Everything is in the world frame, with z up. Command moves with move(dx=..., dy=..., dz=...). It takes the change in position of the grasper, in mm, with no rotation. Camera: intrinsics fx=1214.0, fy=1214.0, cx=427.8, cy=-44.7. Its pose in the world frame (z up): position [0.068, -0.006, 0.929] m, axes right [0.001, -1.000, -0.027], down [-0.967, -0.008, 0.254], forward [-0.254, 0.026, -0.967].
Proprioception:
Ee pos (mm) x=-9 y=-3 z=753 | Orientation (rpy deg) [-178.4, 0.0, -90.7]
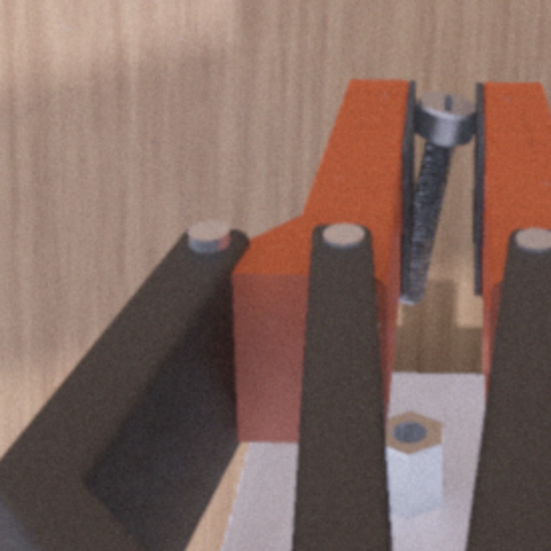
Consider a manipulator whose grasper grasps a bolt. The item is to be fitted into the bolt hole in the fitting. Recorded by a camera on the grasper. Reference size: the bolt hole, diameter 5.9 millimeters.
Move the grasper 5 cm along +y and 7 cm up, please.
move(dx=0, dy=50, dz=70)
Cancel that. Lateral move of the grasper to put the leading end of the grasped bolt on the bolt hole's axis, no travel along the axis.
move(dx=0, dy=0, dz=-3)
